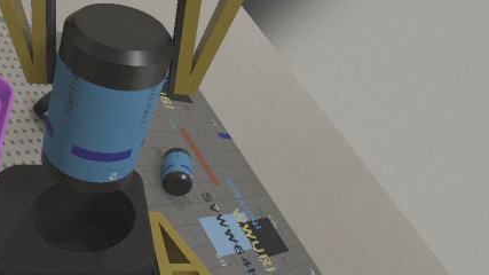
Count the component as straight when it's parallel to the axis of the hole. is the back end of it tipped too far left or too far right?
right
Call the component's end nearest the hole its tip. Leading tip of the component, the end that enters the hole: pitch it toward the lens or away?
Toward the lens
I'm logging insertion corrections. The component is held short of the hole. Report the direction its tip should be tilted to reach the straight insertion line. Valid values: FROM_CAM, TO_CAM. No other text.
TO_CAM
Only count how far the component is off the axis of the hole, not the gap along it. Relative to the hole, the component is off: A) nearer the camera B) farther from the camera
B
